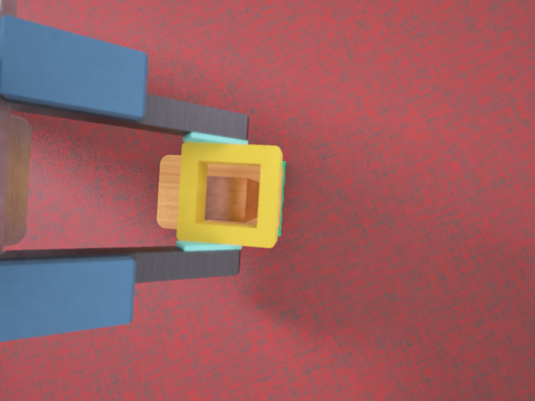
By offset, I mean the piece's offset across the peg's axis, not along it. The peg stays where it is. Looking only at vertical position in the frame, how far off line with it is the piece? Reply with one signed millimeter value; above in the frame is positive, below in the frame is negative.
+1.8 mm
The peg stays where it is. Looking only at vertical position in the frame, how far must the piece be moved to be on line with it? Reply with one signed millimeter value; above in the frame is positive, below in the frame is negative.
-1.8 mm
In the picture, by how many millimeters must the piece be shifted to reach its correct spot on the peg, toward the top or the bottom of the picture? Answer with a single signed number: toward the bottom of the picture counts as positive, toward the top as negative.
+1.8 mm
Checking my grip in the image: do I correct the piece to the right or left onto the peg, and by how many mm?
Left, 14.2 mm
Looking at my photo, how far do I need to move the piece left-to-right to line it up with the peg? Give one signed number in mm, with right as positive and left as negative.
-14.2 mm
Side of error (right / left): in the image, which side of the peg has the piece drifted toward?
Right
